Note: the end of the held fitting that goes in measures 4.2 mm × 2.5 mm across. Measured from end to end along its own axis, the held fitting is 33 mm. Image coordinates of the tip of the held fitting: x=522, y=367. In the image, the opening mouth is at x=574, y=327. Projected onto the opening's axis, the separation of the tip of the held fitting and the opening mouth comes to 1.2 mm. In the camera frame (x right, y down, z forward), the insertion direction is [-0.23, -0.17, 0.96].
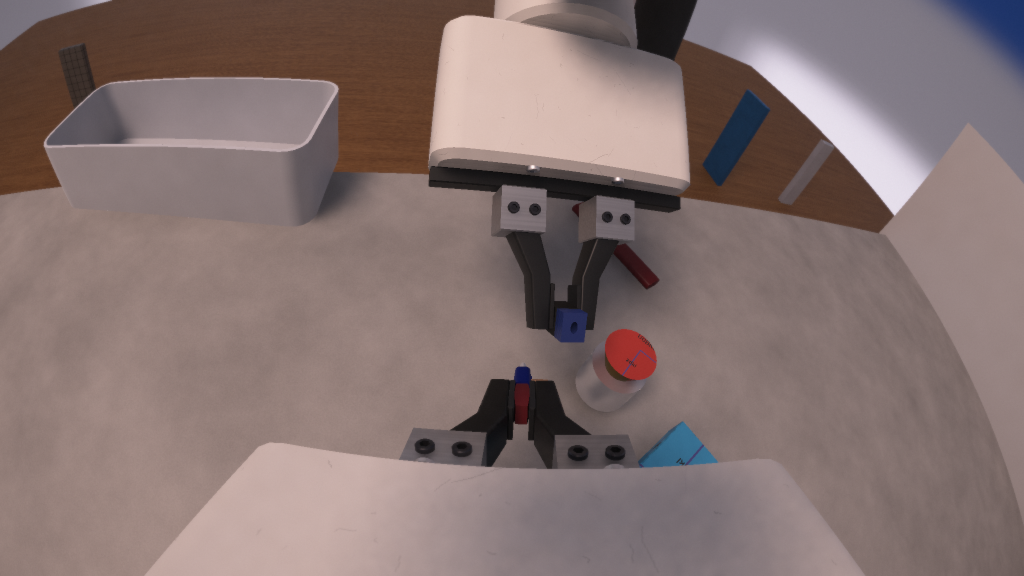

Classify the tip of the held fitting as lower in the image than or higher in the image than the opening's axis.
lower
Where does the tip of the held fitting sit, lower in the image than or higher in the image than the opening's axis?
lower
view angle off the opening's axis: 26 degrees
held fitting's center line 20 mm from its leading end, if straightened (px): x=538, y=389
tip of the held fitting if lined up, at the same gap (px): x=575, y=328
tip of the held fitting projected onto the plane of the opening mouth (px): x=522, y=366
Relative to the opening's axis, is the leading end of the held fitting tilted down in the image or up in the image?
up
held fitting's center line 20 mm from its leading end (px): x=522, y=393
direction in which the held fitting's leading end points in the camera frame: [0.04, -0.24, 0.97]
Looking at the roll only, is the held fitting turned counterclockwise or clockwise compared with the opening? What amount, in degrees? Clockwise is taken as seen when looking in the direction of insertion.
4 degrees counterclockwise
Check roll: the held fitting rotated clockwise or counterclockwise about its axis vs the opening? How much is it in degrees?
4 degrees counterclockwise
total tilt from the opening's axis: 16 degrees
